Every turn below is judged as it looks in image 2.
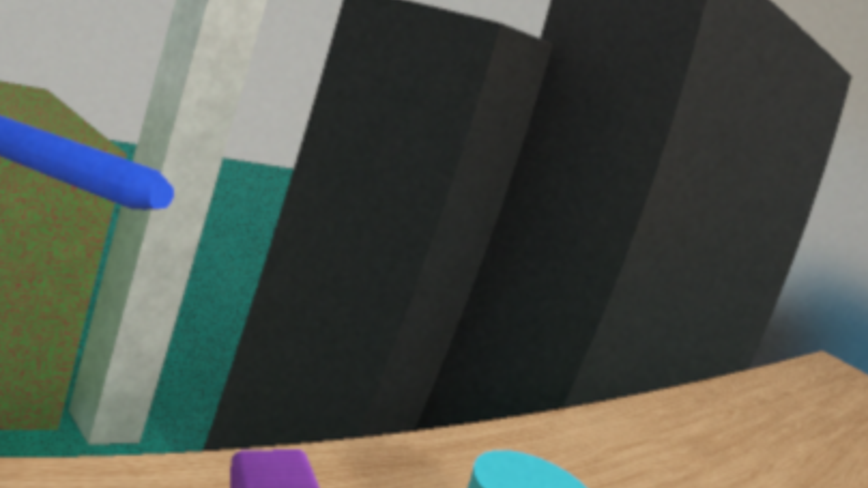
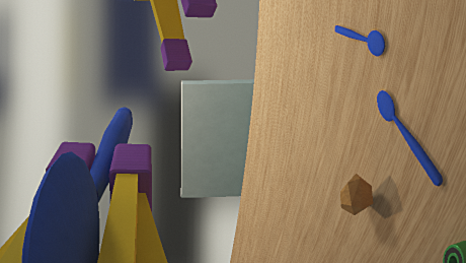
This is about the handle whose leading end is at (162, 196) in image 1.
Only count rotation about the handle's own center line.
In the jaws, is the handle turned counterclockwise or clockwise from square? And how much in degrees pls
6° counterclockwise
